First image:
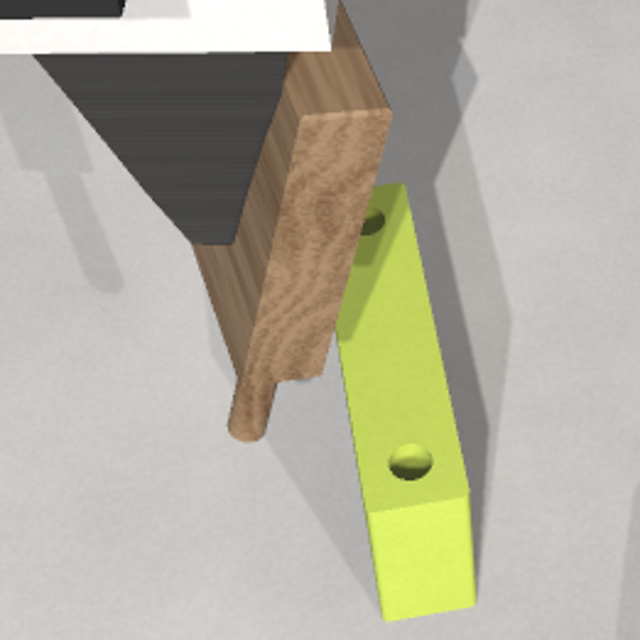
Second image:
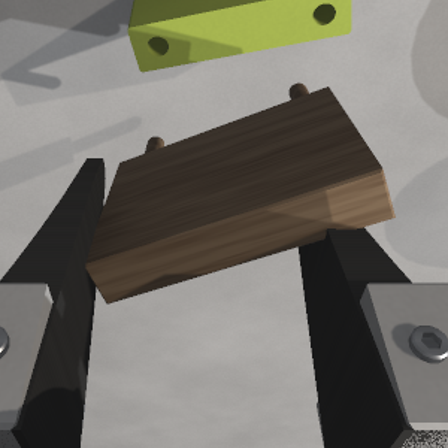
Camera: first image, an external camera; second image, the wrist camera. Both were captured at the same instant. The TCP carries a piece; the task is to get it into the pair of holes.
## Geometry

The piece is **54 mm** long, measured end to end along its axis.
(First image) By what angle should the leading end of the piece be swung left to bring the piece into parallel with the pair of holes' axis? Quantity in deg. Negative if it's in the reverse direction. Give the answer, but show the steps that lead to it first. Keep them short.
Leading end at (203, 304)
10 mm back along its center line: (213, 247)
If it were straight, that would be at (189, 246)
The difference has a component of 23.7 px right
At about 9.03 px/mm, that's 23.7 / 9.03 = 2.6 mm
Its back end leans asin(2.6 / 10) = 15° that way, so its leading end points left
=> -15
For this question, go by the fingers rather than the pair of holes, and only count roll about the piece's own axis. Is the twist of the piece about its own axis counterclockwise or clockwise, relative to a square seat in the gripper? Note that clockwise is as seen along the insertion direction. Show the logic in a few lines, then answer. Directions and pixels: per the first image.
Across its leading end, its midline runs from (185, 306) to (220, 301)
Square in the fingers, that would run from (185, 301) to (221, 307)
So it's rolled about 22° counterclockwise
=> Counterclockwise
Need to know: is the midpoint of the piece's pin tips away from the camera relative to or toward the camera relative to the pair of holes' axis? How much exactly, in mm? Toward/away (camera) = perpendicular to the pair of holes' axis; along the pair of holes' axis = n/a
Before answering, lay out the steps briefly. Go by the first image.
The first image: leading end at (203, 304), pair of holes at (386, 334)
The second image: leading end at (224, 118), pair of holes at (238, 30)
Let g be the gap along the axis, d the offset away from the first image's camera, and s the offset to the right in the first image
s ≈ -20.2 mm
In the first image it looks 6.0 mm out along the axis: 0.63 g + 0.77 d + 0.06 s = 6.0
In the second image it looks -6.1 mm across the axis (right is positive): -1.0 d - 0.05 s = -6.1
Solving: g = 2.8 mm, d = 7.1 mm
=> Away, 7.1 mm
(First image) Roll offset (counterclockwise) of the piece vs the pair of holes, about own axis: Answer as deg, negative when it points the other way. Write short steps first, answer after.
Across its leading end, its midline runs from (185, 306) to (220, 301)
Matched to the pair of holes, that would run from (185, 303) to (221, 304)
So it's rolled about 11° counterclockwise
=> +11
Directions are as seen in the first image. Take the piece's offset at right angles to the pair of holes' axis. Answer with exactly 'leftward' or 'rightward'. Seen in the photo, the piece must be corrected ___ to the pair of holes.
rightward
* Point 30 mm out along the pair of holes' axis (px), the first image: (365, 152)
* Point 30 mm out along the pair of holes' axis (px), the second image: (249, 110)
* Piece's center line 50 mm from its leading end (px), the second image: (231, 230)
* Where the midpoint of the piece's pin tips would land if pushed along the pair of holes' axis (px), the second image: (224, 111)
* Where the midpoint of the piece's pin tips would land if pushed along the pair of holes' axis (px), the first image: (206, 319)
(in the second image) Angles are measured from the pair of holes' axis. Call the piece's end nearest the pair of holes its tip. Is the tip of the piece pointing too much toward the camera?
No
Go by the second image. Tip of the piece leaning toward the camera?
No
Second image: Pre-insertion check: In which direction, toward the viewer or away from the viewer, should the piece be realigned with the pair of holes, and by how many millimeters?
Toward the viewer, 20.8 mm
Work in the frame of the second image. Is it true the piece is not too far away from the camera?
No
